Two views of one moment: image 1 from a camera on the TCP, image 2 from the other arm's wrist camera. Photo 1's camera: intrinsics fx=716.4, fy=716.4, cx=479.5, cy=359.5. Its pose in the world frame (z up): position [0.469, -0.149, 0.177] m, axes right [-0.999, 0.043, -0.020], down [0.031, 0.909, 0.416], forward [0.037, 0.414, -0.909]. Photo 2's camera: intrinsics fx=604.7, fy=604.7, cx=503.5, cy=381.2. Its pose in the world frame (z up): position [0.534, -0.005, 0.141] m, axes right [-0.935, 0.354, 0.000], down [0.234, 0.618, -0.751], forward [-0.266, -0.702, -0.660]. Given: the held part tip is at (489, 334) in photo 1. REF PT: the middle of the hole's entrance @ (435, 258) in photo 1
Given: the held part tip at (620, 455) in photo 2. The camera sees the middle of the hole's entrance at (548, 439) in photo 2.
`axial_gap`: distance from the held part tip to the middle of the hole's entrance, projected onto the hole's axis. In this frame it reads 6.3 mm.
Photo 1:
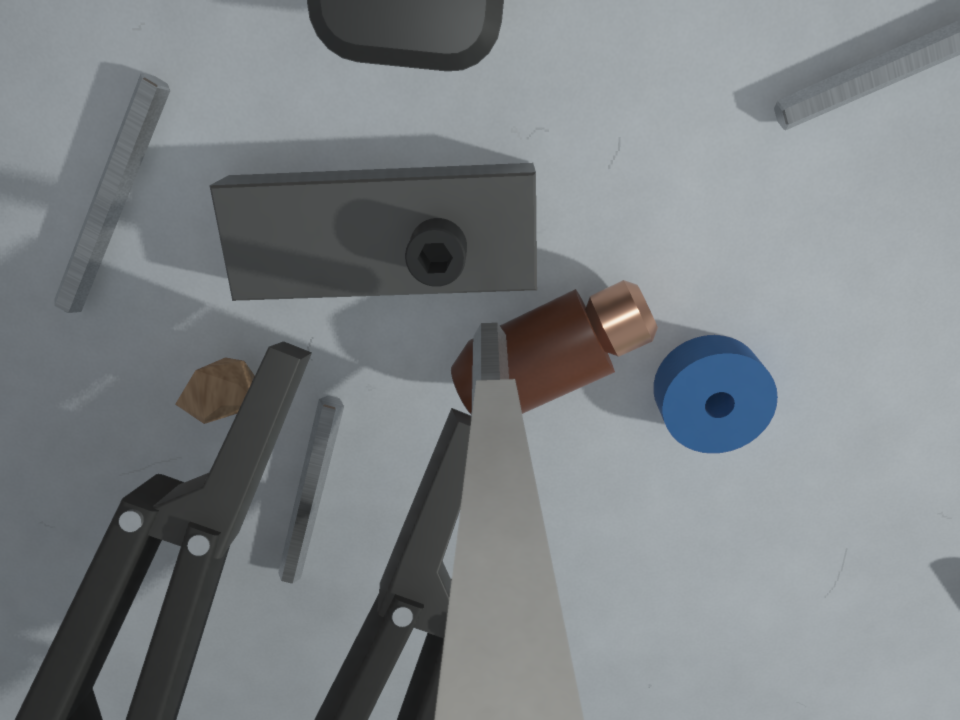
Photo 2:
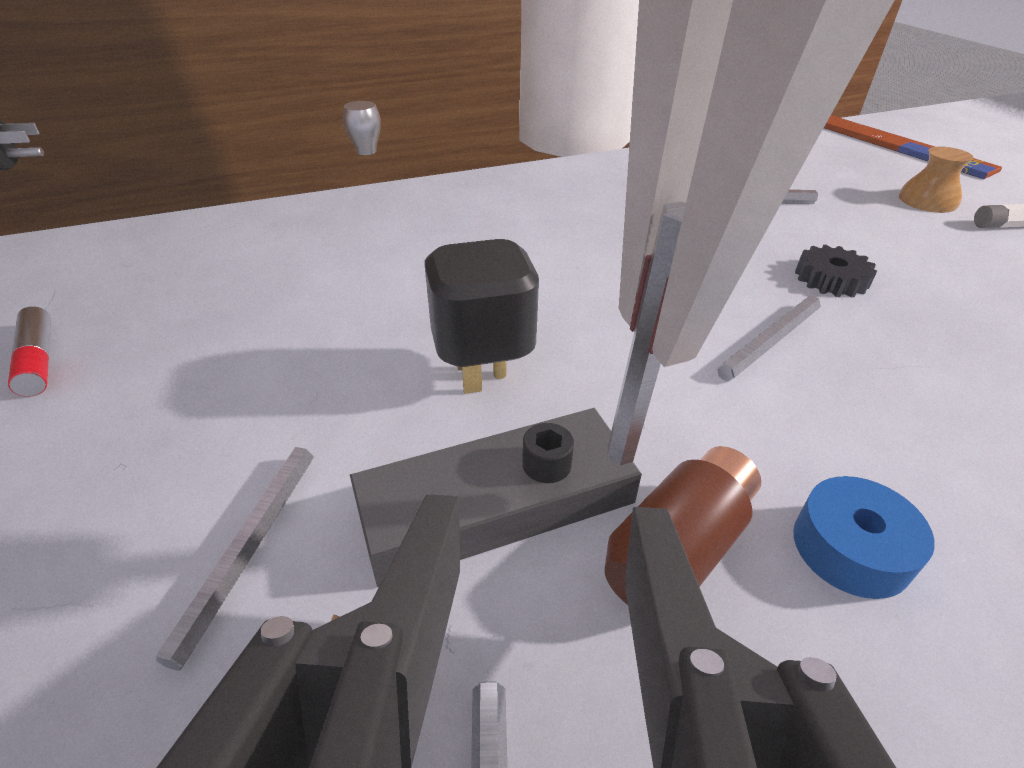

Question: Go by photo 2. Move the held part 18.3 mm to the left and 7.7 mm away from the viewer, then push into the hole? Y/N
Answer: No. Tilt the held part's rear end 2 deg to the left, pivoting on its tip. Then make that move, and slide it straight in.
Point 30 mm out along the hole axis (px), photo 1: (422, 305)
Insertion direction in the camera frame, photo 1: [0.02, -0.42, 0.91]
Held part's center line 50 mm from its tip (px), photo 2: (664, 283)
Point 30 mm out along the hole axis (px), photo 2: (554, 350)
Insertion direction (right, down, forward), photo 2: [0.00, 0.75, 0.66]
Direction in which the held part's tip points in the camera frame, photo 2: [-0.03, 0.73, 0.69]
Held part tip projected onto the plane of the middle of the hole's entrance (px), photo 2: (616, 472)
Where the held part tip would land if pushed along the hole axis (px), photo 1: (489, 324)
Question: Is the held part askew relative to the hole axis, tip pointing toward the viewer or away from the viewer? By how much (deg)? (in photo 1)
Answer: Toward, 2 deg
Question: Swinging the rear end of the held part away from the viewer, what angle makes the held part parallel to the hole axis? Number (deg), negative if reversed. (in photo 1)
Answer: -2
